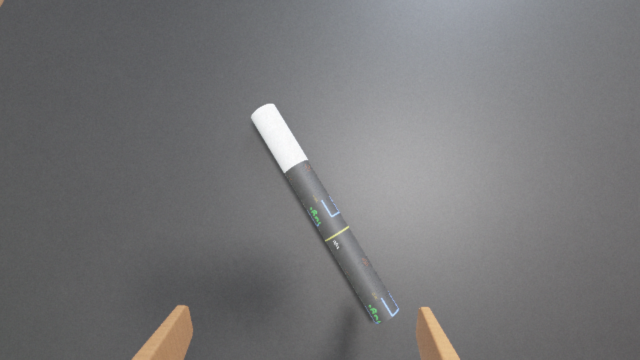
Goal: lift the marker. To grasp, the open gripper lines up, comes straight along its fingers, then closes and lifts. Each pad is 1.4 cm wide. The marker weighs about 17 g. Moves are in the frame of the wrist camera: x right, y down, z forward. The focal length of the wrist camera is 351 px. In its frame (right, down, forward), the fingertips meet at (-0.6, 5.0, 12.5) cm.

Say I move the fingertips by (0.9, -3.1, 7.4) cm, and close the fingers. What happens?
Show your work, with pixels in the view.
Open fingertips: (254, 214) and (396, 213)
Their height above the table: 1.5 cm
Way in: clear.
The fingers overlap it by 0.5 cm from their tips.
They meet a corner or a slope.
That's too steep for friction to hold.
Answer: It slips out of the fingers as they lift.
